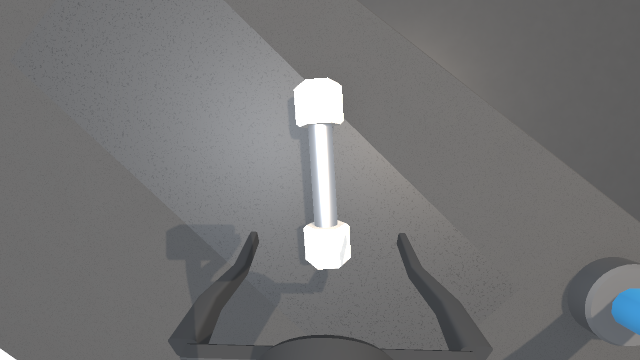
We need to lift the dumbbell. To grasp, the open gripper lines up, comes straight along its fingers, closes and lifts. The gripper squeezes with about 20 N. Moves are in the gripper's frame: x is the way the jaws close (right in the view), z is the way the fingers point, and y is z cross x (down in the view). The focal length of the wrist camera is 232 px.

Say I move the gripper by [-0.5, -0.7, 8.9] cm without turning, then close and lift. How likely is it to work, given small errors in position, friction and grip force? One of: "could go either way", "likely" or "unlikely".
likely
